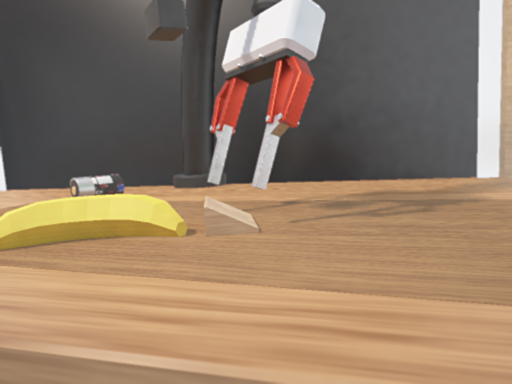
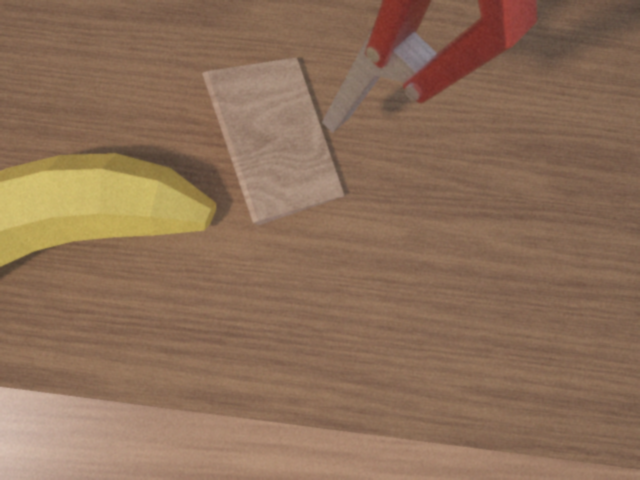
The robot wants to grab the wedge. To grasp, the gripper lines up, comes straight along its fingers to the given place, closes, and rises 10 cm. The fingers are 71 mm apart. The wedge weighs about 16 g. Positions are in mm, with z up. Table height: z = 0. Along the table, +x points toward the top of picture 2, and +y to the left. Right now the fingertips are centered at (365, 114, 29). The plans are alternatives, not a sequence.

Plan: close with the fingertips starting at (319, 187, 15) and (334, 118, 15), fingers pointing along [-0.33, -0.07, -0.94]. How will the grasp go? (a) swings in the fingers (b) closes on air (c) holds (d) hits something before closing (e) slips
d

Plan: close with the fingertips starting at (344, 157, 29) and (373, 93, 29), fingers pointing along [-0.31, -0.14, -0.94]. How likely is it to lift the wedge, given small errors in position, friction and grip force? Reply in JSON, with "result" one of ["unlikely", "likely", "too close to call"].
{"result": "unlikely"}

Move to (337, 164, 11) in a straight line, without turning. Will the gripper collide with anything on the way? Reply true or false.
true

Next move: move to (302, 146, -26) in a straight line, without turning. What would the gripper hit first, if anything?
The wedge
